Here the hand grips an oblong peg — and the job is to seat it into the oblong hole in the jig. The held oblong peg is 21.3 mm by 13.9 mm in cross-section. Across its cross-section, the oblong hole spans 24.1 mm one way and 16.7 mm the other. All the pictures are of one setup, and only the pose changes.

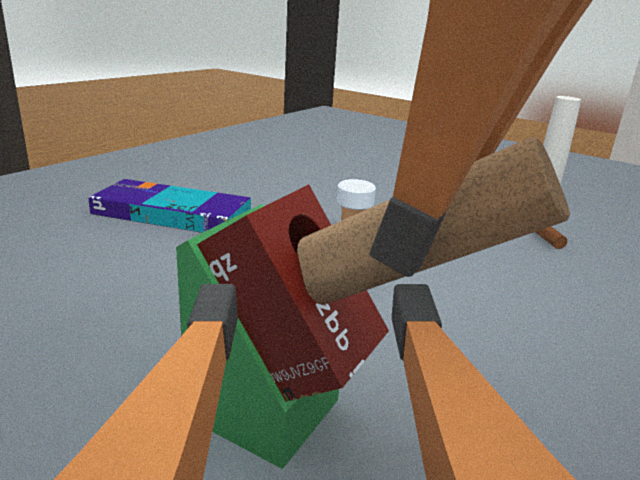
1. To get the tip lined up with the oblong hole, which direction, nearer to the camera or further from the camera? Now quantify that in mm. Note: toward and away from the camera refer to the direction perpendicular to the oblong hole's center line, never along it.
further, 5.8 mm
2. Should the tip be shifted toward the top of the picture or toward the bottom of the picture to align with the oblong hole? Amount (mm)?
up, 5.8 mm
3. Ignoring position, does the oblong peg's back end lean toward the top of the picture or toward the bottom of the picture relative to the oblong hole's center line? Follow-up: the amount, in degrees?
down, 2°
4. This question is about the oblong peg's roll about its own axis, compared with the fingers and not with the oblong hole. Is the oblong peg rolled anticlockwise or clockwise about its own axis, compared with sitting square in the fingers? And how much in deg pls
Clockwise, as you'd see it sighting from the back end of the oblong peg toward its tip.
clockwise, 24°
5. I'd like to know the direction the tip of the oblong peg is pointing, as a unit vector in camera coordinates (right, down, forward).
[-0.77, 0.34, 0.53]

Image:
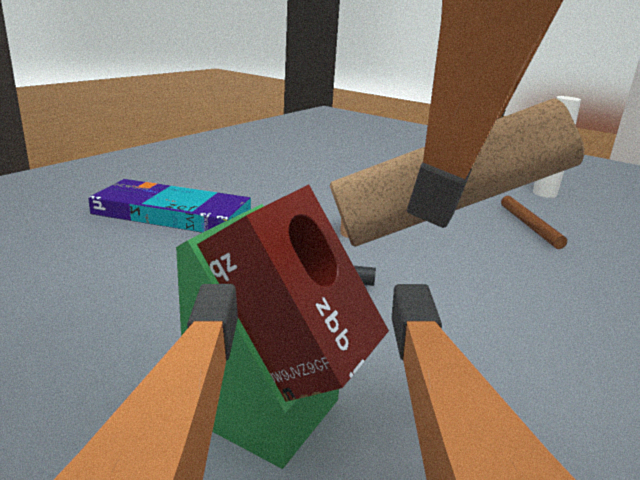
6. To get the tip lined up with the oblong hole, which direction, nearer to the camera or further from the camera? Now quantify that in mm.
nearer, 3.9 mm
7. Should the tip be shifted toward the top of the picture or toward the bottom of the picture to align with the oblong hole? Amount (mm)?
down, 6.1 mm
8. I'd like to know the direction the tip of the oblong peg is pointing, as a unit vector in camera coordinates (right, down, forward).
[-0.94, 0.35, 0.07]

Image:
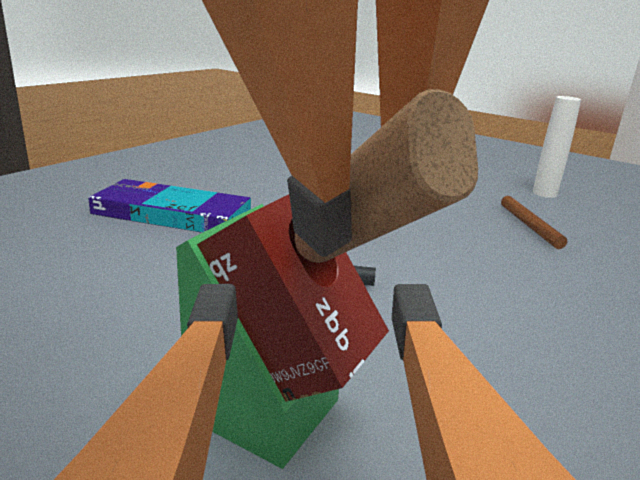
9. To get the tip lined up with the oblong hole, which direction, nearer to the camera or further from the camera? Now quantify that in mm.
further, 2.2 mm
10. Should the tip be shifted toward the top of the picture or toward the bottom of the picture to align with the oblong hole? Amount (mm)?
down, 5.9 mm
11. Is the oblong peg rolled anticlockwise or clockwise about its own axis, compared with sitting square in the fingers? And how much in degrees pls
clockwise, 32°
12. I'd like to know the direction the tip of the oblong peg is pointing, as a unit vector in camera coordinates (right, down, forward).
[-0.32, 0.20, 0.93]

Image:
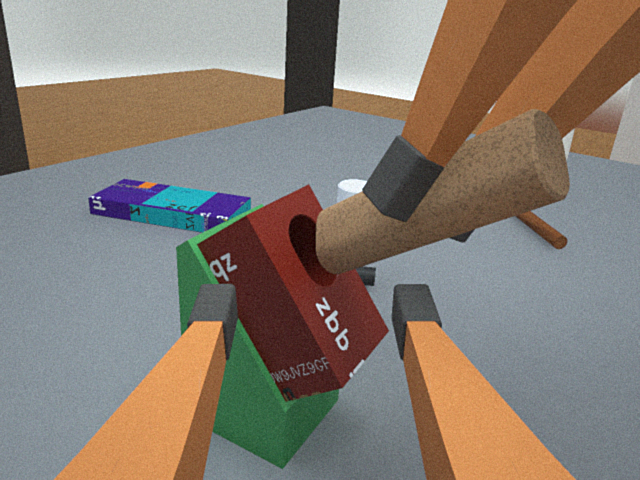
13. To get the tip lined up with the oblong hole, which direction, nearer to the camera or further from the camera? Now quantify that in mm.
nearer, 2.5 mm
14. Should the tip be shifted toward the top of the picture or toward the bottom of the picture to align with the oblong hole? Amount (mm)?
down, 0.1 mm
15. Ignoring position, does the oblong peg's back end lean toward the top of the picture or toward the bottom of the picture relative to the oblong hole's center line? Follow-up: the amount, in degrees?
down, 2°
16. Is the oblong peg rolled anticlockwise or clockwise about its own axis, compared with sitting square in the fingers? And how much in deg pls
clockwise, 2°
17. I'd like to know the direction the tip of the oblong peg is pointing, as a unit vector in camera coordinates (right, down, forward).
[-0.63, 0.27, 0.73]

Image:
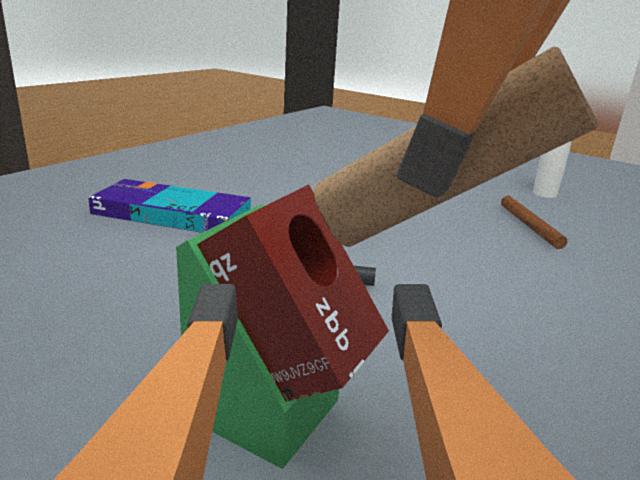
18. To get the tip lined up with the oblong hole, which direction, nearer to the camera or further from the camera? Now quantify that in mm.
further, 1.1 mm
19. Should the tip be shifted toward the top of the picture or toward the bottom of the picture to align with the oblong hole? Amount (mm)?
down, 7.0 mm
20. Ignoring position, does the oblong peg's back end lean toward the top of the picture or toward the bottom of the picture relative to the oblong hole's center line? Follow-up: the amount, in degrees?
up, 1°
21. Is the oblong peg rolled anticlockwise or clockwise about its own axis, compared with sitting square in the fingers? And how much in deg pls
0°
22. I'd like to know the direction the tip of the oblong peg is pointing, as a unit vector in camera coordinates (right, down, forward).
[-0.77, 0.40, 0.51]

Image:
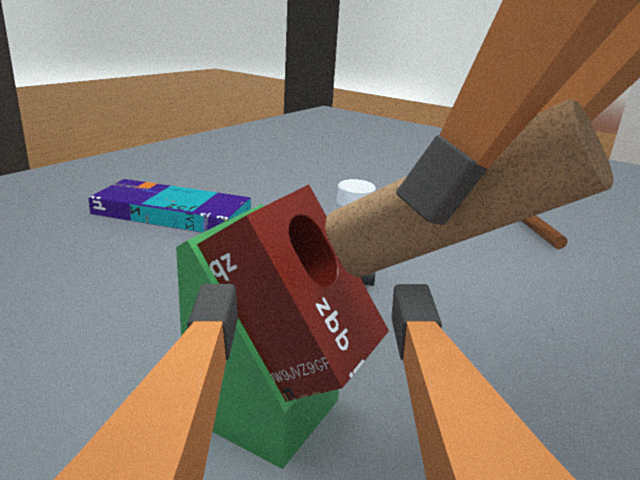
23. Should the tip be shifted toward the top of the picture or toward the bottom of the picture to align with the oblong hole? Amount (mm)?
up, 2.5 mm
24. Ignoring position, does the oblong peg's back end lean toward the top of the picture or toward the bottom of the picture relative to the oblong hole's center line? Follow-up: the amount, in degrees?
down, 2°
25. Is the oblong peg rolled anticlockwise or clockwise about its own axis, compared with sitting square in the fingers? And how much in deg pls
anticlockwise, 23°
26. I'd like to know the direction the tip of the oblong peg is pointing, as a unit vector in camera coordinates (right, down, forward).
[-0.71, 0.32, 0.63]

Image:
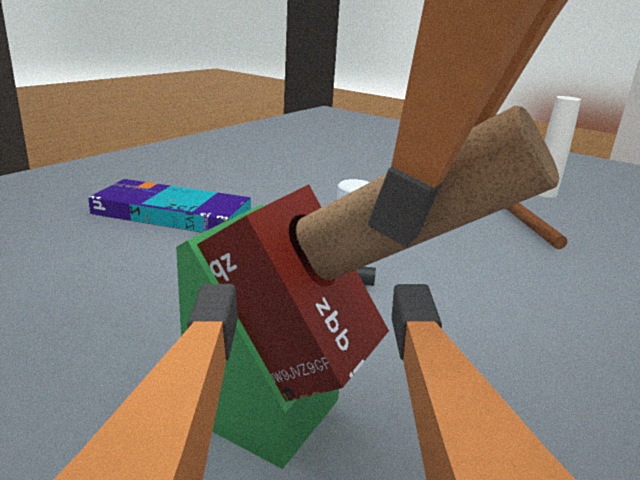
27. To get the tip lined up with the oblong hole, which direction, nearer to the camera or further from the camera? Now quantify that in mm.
0.0 mm
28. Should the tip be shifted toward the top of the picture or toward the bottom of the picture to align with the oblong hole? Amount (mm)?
0.0 mm
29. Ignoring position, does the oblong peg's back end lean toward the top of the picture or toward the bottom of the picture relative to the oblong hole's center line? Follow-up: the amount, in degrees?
0°
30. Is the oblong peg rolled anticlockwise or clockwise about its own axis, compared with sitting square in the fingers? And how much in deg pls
0°
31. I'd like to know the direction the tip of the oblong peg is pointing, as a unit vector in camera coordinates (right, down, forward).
[-0.72, 0.36, 0.60]

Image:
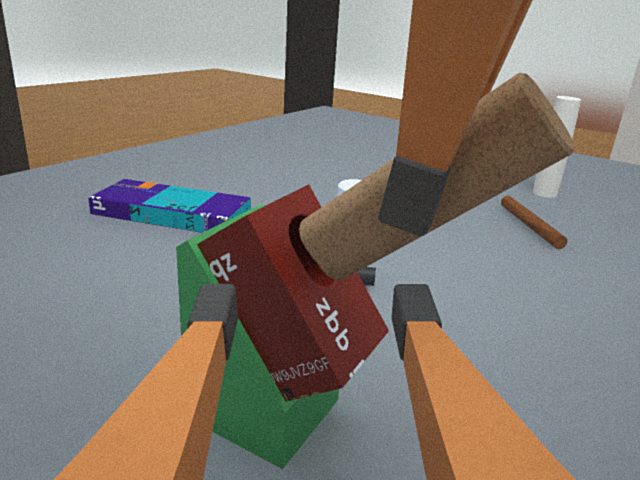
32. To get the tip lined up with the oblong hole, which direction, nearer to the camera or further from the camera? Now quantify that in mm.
further, 5.2 mm
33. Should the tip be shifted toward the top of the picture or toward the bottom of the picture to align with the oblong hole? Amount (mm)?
up, 1.0 mm
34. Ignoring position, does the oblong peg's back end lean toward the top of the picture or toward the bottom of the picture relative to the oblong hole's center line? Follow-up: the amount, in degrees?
up, 5°
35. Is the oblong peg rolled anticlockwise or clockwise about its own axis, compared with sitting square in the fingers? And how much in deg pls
0°
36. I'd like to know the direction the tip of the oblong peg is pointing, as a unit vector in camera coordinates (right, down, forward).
[-0.68, 0.44, 0.58]
